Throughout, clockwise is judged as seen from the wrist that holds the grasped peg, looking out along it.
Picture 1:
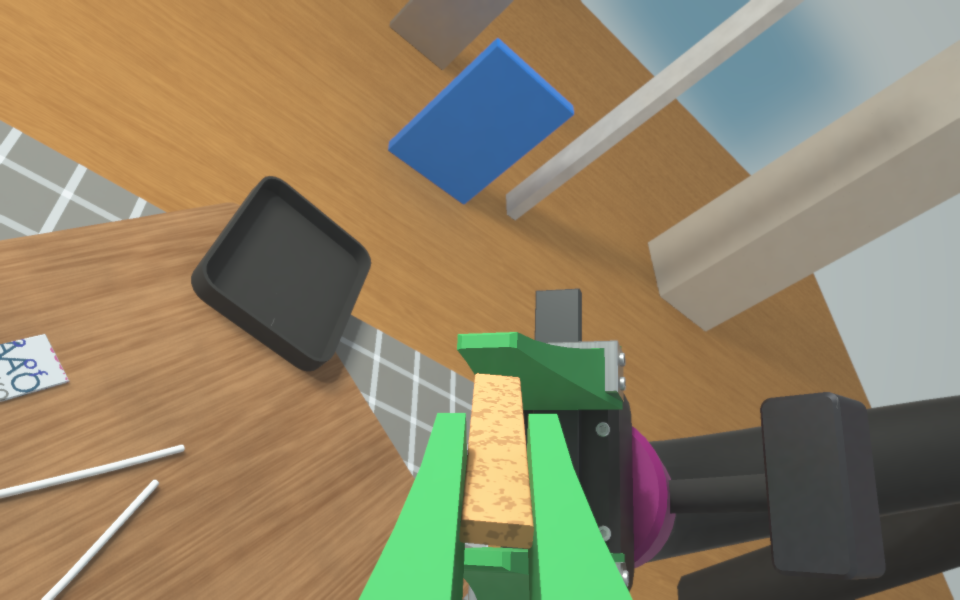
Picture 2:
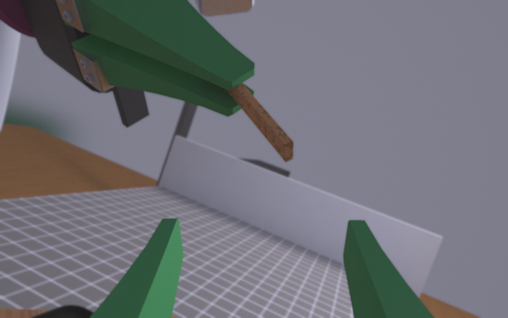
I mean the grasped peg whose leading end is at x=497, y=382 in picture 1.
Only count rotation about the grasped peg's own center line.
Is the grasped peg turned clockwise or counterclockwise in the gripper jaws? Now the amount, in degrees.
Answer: 5° clockwise

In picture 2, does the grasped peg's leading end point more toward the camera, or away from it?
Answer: Toward
